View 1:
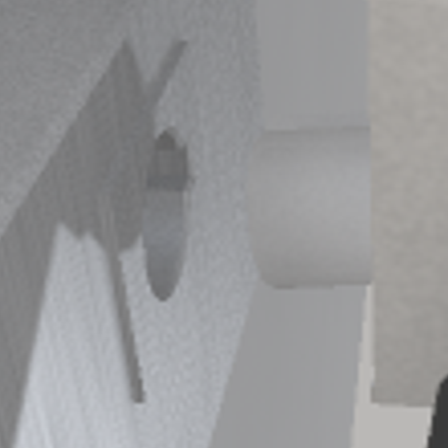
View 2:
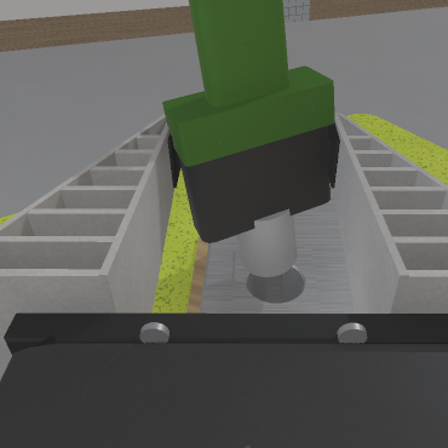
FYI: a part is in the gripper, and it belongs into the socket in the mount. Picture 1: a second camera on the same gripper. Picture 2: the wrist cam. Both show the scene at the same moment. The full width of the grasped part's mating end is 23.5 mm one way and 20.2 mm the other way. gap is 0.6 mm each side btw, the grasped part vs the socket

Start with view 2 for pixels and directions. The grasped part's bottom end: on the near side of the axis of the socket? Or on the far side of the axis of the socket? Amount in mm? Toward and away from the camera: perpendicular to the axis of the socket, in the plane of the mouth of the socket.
near side, 2.2 mm
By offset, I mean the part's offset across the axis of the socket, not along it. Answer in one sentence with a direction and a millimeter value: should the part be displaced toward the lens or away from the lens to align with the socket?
It should be displaced 2.2 mm away from the lens.
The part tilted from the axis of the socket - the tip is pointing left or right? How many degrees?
right, 7°
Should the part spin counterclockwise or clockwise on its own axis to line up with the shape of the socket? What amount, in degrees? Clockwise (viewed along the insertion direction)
clockwise, 23°
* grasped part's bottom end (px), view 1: [267, 210]
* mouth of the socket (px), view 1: [168, 213]
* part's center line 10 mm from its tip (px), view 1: [346, 206]
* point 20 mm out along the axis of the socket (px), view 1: [326, 219]
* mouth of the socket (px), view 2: [275, 280]
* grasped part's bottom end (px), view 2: [269, 257]
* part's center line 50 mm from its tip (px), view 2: [253, 134]
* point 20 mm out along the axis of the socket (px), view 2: [276, 238]
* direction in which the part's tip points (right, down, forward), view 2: [0.11, 0.87, 0.49]
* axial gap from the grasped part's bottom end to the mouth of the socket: 12.9 mm
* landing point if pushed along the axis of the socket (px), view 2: [268, 284]
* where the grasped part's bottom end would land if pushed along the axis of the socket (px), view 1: [162, 206]
